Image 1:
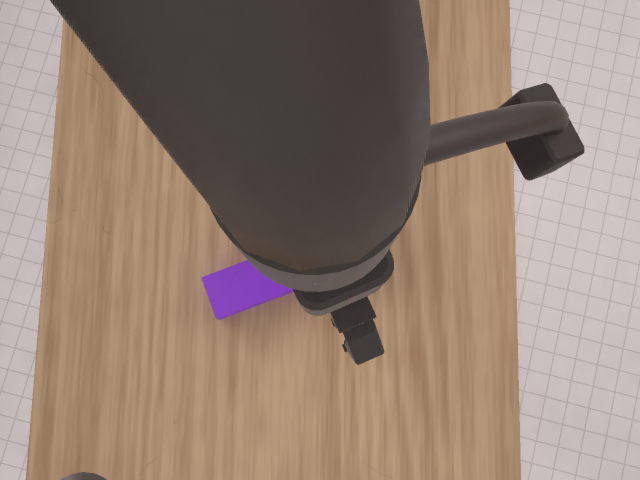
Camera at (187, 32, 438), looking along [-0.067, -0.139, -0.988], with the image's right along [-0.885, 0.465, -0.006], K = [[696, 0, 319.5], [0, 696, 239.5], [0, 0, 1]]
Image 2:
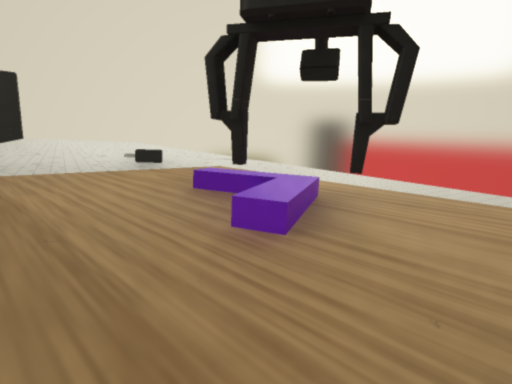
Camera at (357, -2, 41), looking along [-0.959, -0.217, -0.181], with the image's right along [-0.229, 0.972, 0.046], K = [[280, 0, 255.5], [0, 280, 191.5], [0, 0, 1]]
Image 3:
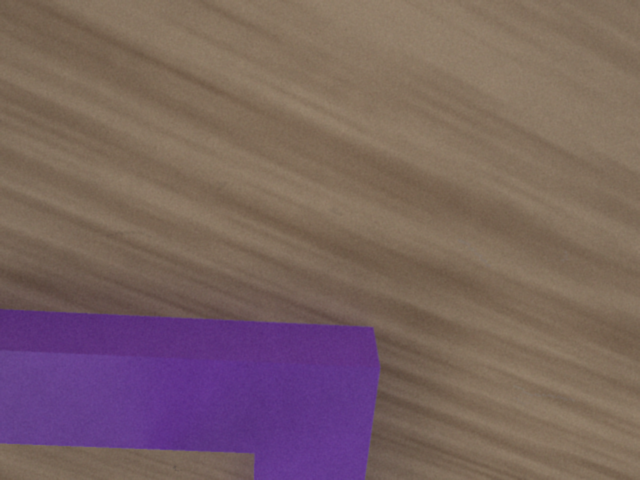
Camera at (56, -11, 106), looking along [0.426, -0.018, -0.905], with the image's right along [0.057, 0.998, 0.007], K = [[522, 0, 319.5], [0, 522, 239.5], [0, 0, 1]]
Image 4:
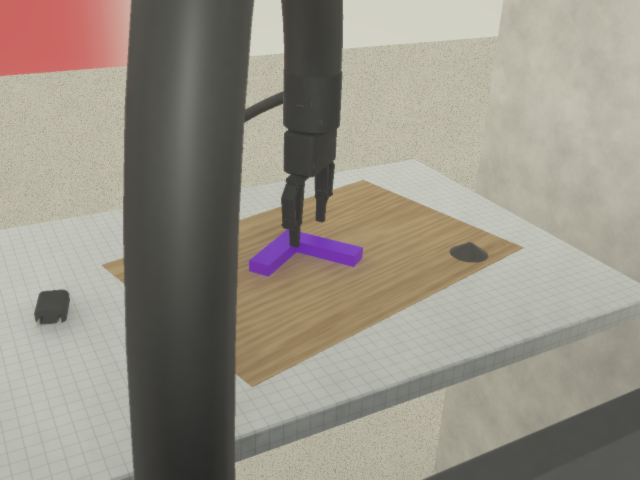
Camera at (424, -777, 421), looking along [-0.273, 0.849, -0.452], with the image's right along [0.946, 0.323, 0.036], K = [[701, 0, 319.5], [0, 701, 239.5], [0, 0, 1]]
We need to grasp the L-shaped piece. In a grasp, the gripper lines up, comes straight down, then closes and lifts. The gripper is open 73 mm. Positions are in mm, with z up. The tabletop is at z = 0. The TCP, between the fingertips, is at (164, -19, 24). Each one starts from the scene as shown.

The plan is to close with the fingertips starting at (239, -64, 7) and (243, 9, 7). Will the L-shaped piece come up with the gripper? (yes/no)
no

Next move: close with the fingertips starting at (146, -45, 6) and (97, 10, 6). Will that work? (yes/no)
no

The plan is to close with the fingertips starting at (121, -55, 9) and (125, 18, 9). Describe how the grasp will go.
A finger hits the L-shaped piece on the way in.

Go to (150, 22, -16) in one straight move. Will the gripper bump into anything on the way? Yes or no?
Yes

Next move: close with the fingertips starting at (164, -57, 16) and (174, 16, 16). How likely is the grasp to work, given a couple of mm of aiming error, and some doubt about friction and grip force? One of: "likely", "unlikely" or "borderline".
borderline
